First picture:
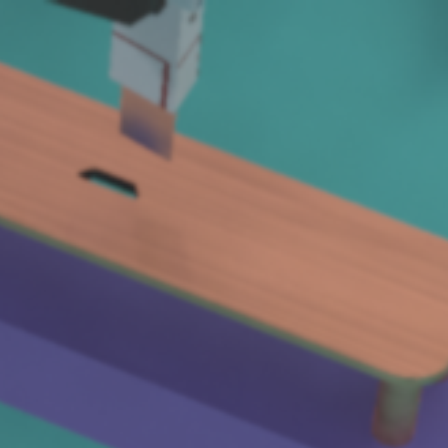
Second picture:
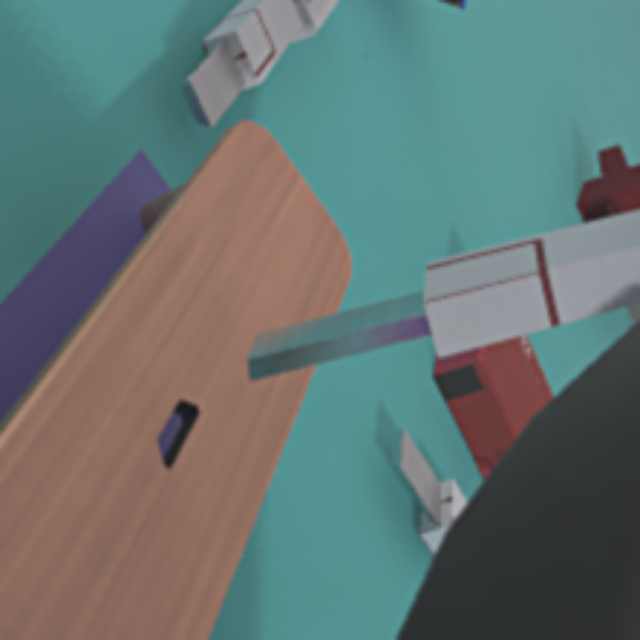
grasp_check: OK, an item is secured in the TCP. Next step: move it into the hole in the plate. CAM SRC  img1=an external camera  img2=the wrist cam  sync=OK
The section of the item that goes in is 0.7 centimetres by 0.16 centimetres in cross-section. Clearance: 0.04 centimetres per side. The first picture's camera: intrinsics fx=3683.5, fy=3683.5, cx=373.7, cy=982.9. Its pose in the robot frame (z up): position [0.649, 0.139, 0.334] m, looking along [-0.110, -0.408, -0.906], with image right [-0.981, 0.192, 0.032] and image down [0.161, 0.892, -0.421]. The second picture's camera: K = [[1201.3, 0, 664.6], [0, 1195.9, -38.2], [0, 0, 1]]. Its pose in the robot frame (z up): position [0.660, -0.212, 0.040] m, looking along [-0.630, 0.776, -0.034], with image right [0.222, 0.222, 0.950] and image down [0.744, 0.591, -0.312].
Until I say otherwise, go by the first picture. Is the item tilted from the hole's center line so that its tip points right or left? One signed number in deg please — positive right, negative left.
0
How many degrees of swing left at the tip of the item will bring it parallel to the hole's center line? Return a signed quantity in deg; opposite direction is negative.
0
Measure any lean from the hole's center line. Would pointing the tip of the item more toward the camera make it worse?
No
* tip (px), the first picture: (148, 142)
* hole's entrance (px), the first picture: (110, 181)
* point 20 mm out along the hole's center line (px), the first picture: (120, 46)
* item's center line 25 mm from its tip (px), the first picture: (156, 32)
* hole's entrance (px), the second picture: (177, 429)
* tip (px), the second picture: (254, 354)
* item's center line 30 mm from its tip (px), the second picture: (603, 264)
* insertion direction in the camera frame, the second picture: [-0.87, 0.48, 0.08]
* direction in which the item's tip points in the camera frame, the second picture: [-0.97, 0.22, -0.13]
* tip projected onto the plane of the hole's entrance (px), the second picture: (185, 391)
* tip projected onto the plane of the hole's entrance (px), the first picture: (144, 187)
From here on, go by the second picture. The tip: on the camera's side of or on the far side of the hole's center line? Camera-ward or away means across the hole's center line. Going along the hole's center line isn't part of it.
far side
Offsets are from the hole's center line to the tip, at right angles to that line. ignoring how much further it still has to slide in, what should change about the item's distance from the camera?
make it closer
